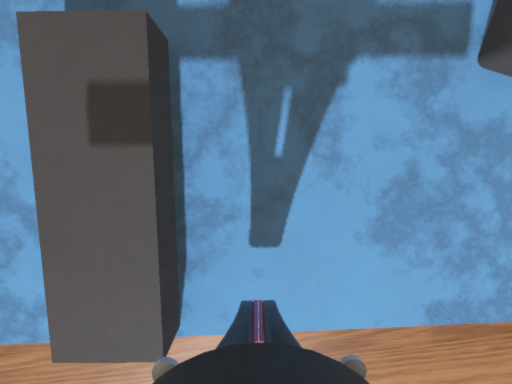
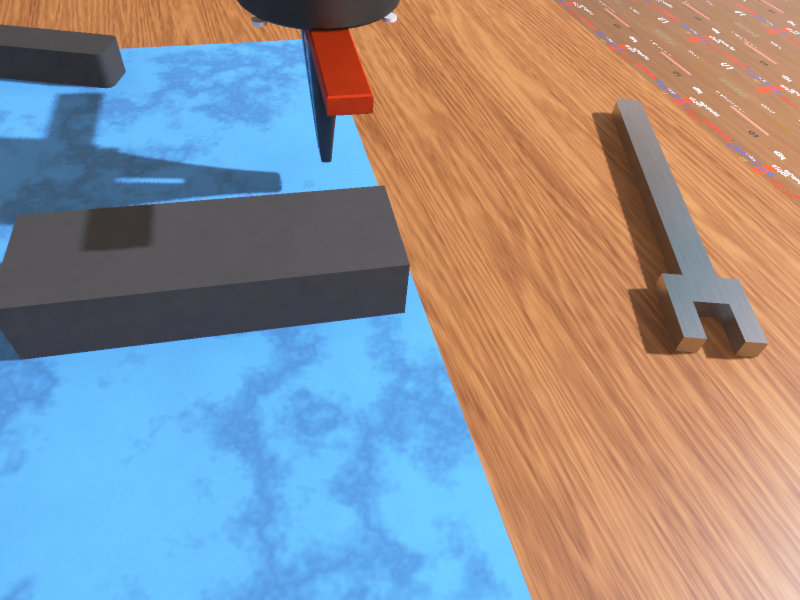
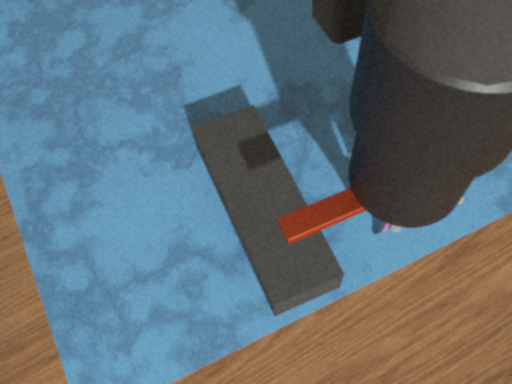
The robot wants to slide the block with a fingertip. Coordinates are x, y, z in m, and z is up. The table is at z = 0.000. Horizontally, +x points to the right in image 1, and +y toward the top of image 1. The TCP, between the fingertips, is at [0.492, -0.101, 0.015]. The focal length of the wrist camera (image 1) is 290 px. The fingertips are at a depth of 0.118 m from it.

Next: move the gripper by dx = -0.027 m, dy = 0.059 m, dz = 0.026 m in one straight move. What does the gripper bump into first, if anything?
Nothing

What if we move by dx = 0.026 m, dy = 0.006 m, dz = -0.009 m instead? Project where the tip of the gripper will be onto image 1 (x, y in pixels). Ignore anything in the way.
[317, 281]

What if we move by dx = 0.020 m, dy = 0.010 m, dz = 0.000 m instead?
[307, 280]

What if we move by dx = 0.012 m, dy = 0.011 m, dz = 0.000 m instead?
[287, 278]

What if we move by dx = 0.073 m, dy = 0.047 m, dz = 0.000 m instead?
[445, 189]
